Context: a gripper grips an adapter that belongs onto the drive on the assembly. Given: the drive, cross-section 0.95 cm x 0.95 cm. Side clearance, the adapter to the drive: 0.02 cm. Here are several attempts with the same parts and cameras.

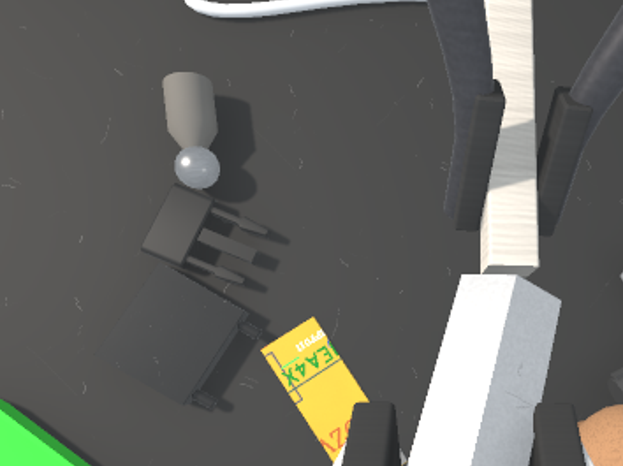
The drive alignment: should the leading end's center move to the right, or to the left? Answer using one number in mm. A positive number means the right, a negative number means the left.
0.4

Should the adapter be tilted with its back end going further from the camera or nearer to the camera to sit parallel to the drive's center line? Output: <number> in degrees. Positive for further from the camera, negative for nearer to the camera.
16
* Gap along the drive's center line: 5.4 mm

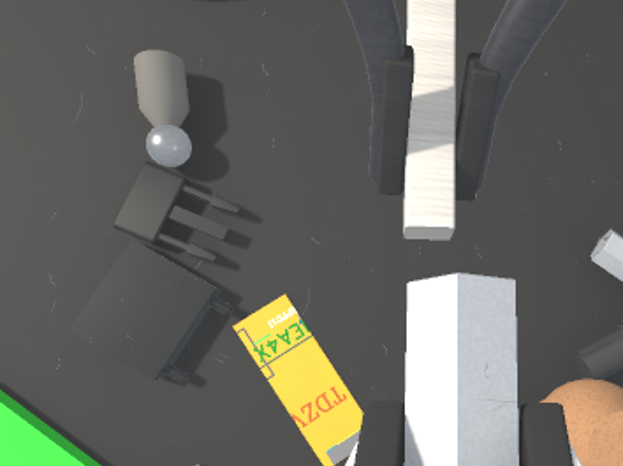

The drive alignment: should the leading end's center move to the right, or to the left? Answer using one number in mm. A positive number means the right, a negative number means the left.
-6.6

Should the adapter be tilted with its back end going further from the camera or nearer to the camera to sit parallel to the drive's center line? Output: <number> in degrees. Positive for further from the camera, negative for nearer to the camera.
4
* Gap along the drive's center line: 12.6 mm

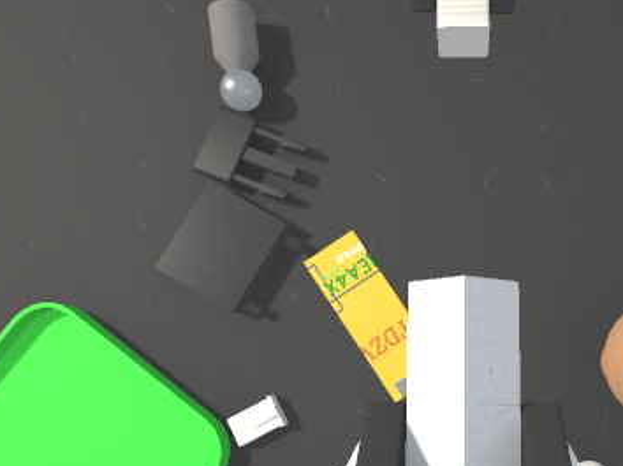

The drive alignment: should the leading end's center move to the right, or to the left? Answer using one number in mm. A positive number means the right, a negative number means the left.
0.0

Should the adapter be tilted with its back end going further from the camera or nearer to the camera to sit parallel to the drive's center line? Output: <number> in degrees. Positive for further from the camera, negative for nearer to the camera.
0
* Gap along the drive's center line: 46.5 mm

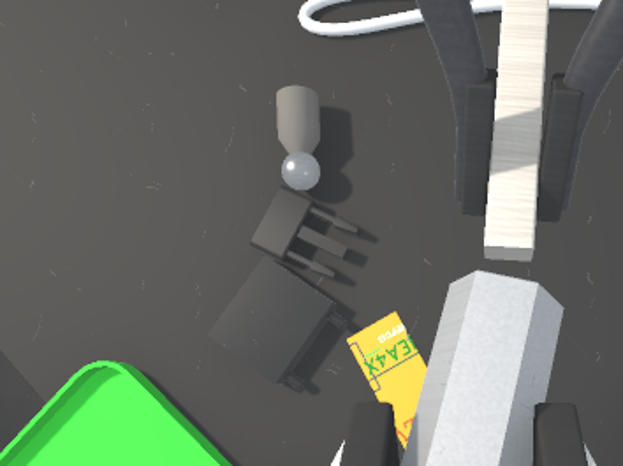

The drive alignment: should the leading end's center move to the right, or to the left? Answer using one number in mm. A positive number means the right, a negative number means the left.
-0.2

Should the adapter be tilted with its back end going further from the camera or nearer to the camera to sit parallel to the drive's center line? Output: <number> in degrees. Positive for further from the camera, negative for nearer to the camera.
8
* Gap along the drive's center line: 9.5 mm
